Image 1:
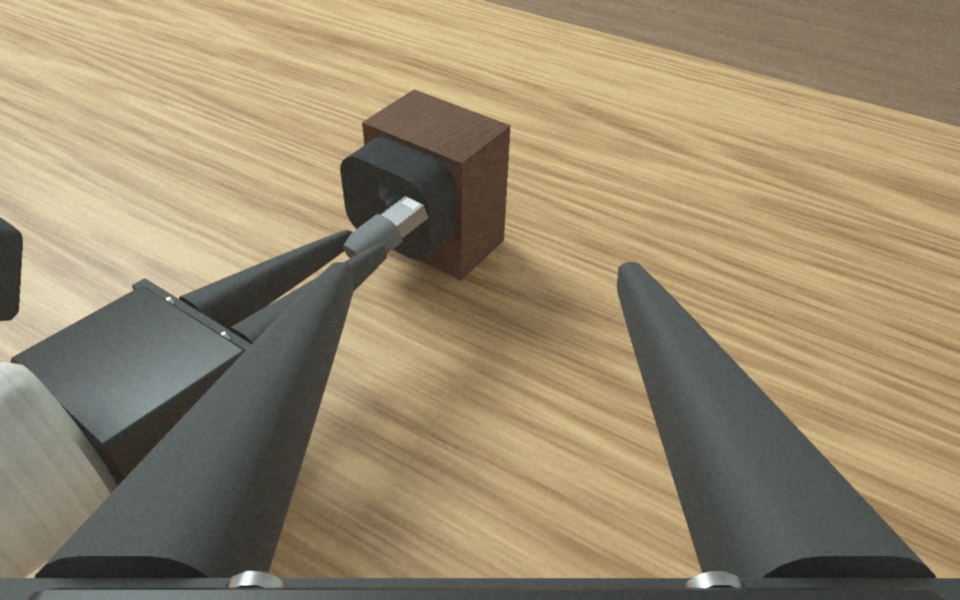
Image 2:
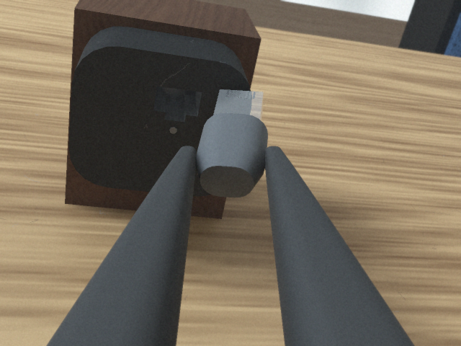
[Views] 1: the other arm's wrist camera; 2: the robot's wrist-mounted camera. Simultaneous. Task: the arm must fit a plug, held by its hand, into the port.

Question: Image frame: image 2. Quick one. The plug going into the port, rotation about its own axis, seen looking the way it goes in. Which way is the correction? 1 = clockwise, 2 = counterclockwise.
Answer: 1
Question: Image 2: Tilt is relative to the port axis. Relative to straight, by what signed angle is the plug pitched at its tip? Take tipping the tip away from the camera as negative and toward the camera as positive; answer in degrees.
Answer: +7°
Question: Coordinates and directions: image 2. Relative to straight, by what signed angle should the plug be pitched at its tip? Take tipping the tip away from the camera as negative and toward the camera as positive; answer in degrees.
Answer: -7°
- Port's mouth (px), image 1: (390, 196)
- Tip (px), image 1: (417, 206)
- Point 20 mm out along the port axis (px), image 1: (358, 220)
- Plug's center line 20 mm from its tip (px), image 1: (380, 235)
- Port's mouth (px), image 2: (177, 101)
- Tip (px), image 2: (241, 100)
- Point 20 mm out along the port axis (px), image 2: (179, 133)
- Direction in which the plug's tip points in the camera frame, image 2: [0.11, -0.63, 0.77]
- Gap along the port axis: 2.7 mm
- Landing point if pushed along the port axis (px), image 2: (240, 96)
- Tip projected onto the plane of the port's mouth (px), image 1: (421, 203)
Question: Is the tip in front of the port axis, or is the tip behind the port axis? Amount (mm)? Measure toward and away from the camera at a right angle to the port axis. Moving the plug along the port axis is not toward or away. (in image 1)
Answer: 13.9 mm in front
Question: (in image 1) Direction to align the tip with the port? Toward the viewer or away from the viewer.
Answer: Away
